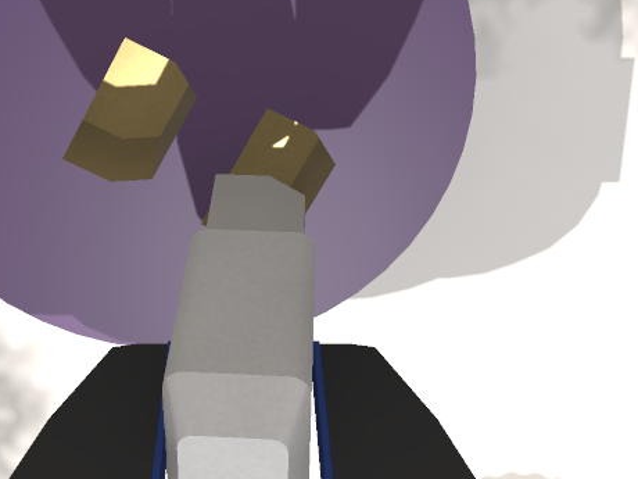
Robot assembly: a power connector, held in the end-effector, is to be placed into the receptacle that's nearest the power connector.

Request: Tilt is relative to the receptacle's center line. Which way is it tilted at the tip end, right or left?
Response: right
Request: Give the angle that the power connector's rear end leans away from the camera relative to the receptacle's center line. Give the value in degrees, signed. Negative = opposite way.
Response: +7.4
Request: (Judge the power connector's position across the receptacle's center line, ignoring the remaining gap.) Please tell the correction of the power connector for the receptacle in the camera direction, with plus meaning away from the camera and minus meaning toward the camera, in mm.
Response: -4.5 mm
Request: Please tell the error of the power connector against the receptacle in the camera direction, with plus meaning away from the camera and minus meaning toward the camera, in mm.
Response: +4.5 mm
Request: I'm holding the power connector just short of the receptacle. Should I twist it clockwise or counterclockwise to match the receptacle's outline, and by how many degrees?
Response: Clockwise, 27.9 degrees.
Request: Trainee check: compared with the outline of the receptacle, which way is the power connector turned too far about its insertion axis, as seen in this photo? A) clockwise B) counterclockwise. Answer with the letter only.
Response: B
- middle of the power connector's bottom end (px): (260, 235)
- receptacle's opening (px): (272, 185)
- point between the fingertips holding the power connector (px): (243, 358)
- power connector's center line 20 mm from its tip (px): (252, 318)
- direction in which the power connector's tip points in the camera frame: [0.07, -0.46, 0.89]
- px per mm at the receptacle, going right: 6.0
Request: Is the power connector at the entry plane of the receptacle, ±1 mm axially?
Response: no
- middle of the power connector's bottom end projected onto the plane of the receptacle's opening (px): (260, 210)
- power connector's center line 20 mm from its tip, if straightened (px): (261, 303)
